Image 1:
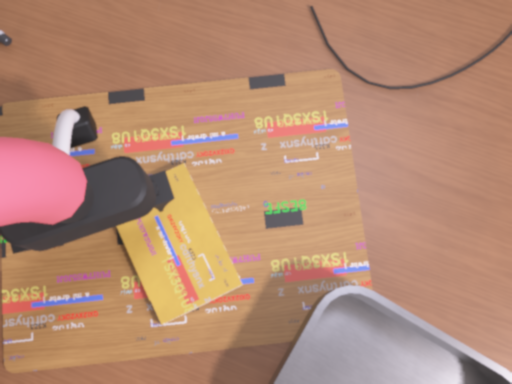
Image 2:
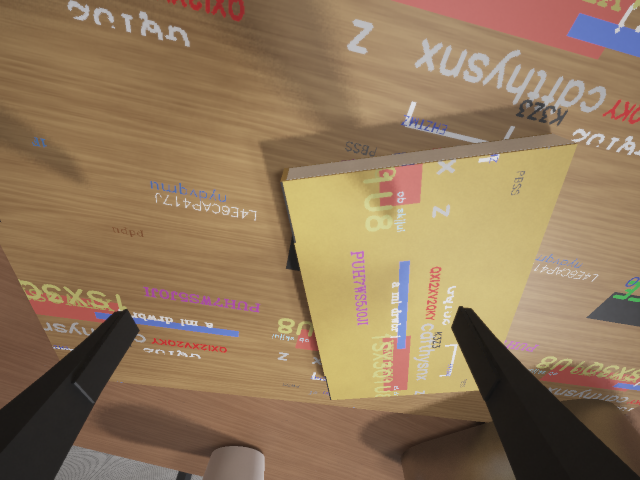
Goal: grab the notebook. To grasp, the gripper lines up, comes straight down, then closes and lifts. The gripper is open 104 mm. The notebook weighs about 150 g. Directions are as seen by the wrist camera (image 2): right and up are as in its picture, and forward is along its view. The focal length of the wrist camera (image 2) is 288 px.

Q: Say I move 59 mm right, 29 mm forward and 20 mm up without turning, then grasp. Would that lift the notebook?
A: No.
